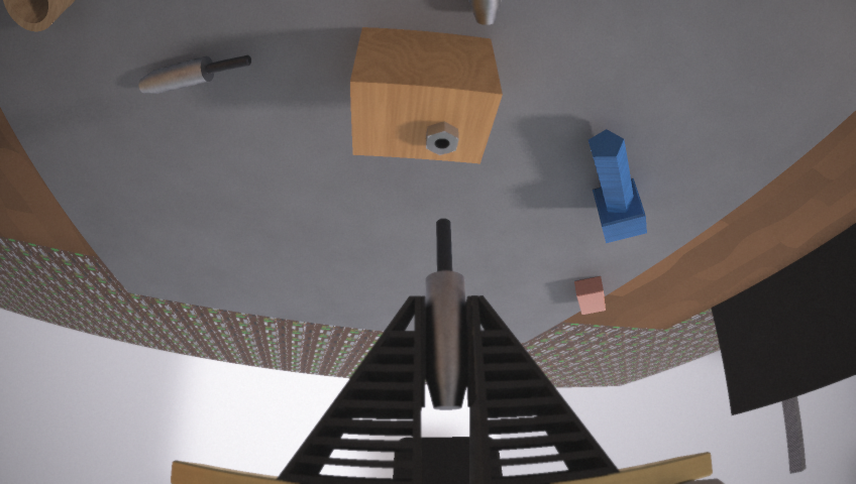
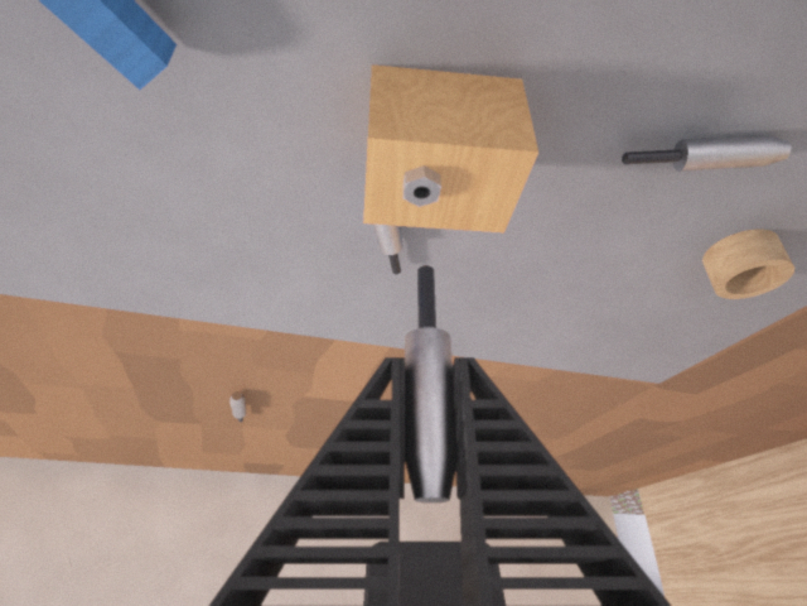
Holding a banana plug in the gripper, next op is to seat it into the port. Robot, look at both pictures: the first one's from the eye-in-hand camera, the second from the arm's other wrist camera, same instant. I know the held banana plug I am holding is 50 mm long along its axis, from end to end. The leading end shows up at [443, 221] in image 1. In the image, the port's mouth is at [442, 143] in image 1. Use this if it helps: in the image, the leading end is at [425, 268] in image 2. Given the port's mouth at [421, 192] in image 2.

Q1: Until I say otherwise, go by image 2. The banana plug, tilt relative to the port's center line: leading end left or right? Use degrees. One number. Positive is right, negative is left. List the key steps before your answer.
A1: Leading end at [425, 268]
50 mm back along its center line: [432, 498]
If it were straight, that would be at [433, 497]
The difference has a component of 1.8 px left
At about 5.62 px/mm, that's 1.8 / 5.62 = 0.3 mm
Its back end leans asin(0.3 / 50) = 0° that way
Final answer: 0

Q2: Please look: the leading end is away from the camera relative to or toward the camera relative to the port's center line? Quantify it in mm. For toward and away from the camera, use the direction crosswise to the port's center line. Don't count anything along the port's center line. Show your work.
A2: Image 2: leading end at [425, 268], port at [421, 192]
Image 1: leading end at [443, 221], port at [442, 143]
Let g be the gap along the axis, d the offset away from image 2's camera, and s the offset to the right in image 2
s ≈ 0.3 mm
In image 2 it looks 17.2 mm out along the axis: 0.71 g + 0.71 d = 17.2
In image 1 it looks 21.2 mm out along the axis: 0.72 g - 0.69 d = 21.2
Solving: g = 26.9 mm, d = -2.7 mm
Final answer: Toward, 2.7 mm

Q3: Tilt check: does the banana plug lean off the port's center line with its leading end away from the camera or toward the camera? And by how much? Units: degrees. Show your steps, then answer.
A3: Leading end at [425, 268]
50 mm back along its center line: [432, 498]
If it were straight, that would be at [433, 497]
The difference has a component of 1.7 px away from the camera
At about 1.1 px/mm, that's 1.7 / 1.1 = 1.5 mm
Its back end leans asin(1.5 / 50) = 2° that way, so its leading end points toward the camera
Final answer: Toward, 2°
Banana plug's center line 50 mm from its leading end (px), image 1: [447, 407]
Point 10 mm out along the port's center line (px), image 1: [442, 168]
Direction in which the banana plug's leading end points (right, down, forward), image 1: [0.00, -0.86, 0.51]
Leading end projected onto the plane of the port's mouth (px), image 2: [422, 185]
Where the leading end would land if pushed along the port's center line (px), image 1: [441, 149]

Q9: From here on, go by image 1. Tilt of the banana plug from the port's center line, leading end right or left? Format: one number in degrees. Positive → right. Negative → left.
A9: 0
